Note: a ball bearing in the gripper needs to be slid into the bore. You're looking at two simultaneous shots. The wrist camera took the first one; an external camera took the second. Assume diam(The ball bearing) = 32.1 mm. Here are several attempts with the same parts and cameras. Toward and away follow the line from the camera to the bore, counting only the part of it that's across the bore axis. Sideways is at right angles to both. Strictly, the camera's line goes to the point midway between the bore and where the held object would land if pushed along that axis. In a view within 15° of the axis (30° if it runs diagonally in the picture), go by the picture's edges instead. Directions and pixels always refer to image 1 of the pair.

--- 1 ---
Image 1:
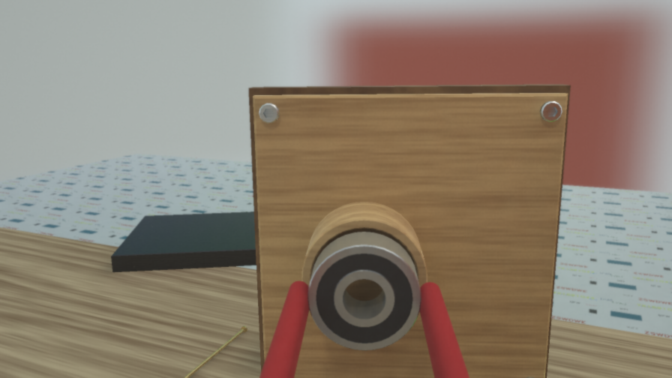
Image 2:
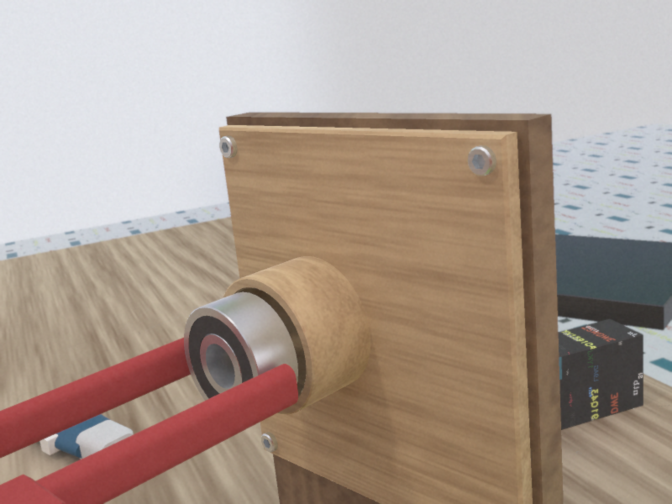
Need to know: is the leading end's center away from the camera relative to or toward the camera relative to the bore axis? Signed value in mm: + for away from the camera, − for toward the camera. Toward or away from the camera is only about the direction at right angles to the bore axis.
0.0

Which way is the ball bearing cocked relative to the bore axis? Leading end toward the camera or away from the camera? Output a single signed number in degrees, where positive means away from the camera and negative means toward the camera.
0

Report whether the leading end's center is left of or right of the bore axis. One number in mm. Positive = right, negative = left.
0.0

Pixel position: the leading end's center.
(364, 282)

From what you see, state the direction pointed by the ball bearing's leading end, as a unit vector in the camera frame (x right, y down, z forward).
[0.05, -0.22, 0.97]

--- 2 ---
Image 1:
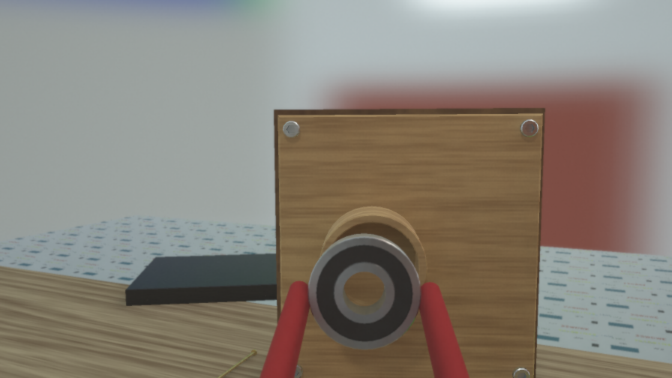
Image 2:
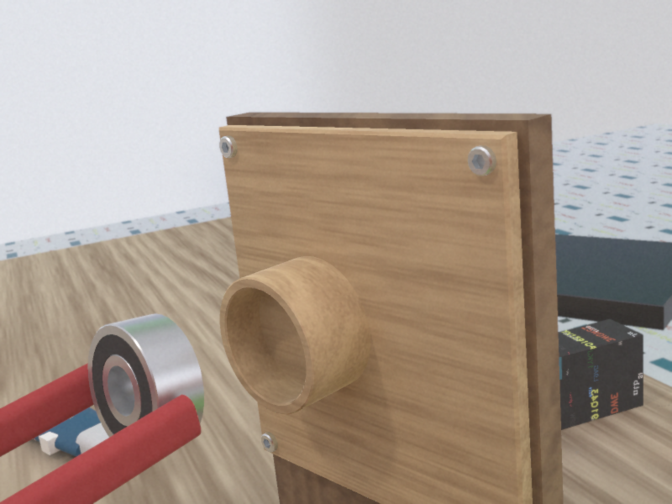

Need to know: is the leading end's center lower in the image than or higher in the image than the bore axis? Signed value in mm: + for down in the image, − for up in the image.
-1.6

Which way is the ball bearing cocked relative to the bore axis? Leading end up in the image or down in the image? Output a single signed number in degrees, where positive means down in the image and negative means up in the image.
7

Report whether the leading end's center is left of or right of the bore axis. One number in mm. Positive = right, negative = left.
-3.2

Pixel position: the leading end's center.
(364, 286)

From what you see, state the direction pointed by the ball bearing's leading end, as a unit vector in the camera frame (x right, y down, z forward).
[0.04, 0.01, 1.00]

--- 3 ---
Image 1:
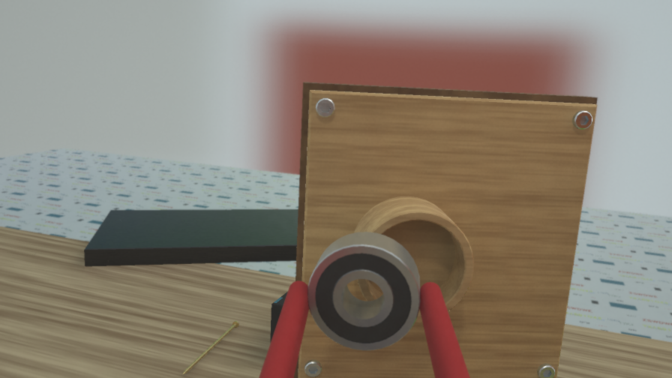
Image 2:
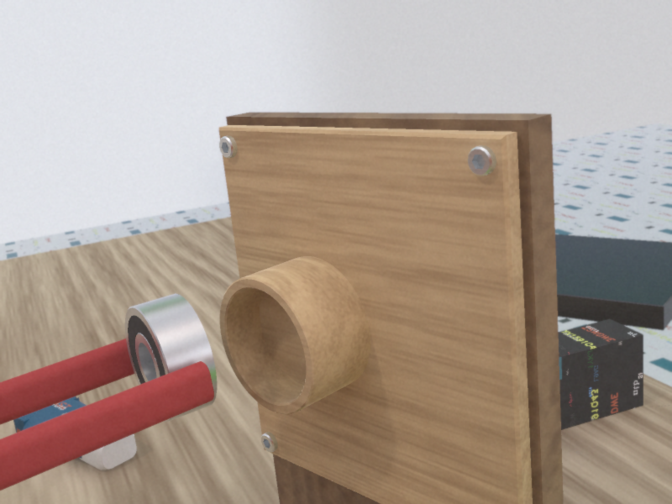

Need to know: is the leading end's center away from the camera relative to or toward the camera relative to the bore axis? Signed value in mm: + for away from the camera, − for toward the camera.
-7.2

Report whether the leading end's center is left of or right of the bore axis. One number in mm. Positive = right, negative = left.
-15.8

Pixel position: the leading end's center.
(366, 282)

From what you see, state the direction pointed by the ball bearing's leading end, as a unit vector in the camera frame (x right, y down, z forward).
[0.14, -0.22, 0.97]

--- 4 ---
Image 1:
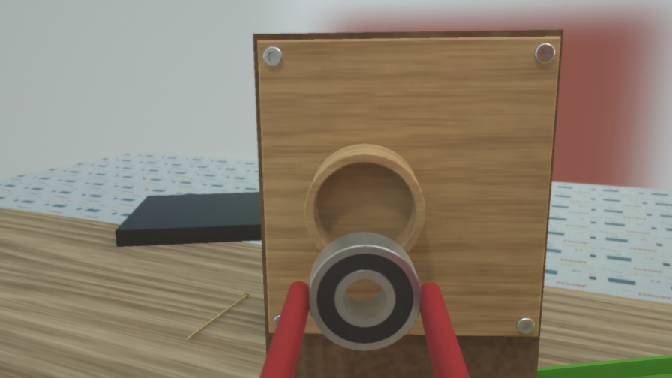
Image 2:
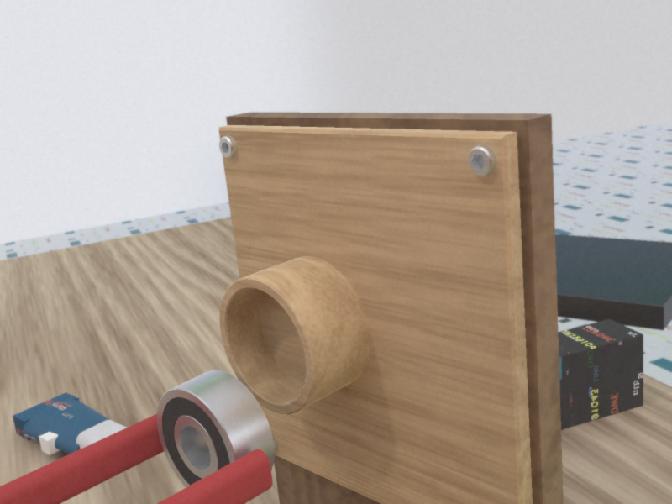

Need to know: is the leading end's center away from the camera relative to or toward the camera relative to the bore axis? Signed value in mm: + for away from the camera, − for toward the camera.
18.1

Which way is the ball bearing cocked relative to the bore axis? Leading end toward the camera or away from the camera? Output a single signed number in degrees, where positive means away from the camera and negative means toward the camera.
0

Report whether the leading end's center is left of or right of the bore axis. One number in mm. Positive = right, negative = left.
-0.5

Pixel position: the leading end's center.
(362, 282)

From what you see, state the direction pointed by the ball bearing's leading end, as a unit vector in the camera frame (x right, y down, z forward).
[0.00, -0.22, 0.98]

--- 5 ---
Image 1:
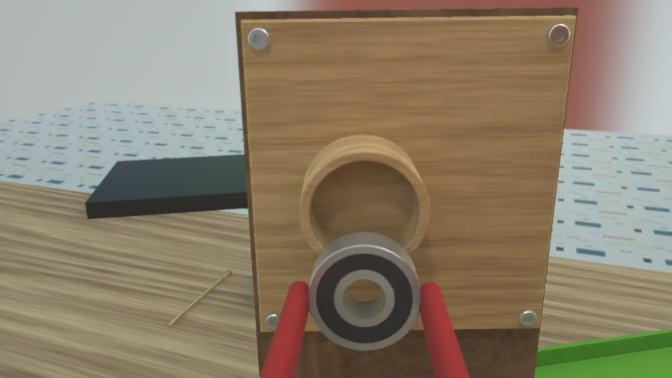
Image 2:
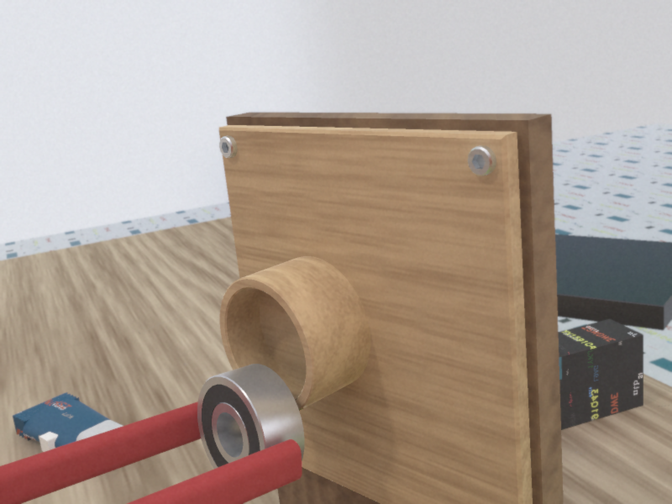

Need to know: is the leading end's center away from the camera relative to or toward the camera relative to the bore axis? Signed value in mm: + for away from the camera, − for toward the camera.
21.1

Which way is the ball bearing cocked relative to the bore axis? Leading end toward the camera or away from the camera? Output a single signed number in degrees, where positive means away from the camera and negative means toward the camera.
6

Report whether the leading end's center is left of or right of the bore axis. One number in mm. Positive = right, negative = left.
-2.7

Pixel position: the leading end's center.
(364, 282)

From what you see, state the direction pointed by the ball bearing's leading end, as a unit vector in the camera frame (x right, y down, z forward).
[0.05, -0.22, 0.97]

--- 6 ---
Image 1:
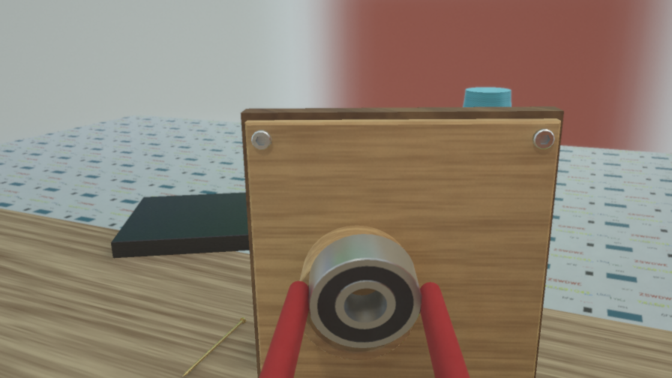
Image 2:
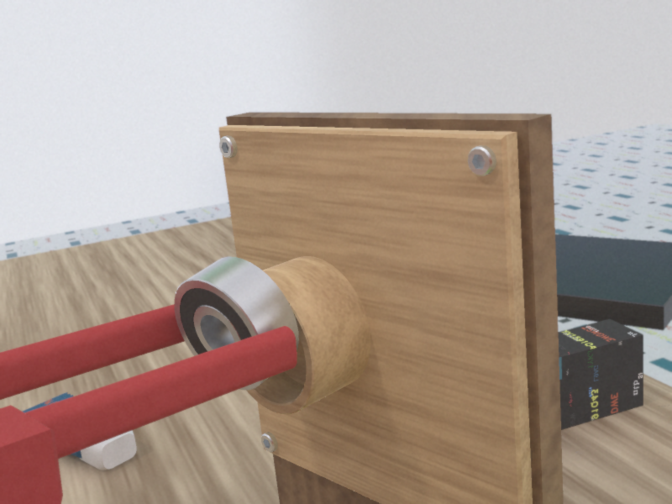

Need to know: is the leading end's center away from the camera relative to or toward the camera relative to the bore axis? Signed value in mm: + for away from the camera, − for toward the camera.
-11.6

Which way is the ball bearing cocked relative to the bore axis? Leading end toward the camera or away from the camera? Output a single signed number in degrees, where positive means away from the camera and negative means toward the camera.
-10

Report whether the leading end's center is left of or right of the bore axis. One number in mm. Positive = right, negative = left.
1.6

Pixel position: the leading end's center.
(362, 279)

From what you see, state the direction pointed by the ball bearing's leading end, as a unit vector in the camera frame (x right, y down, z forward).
[-0.03, -0.46, 0.89]
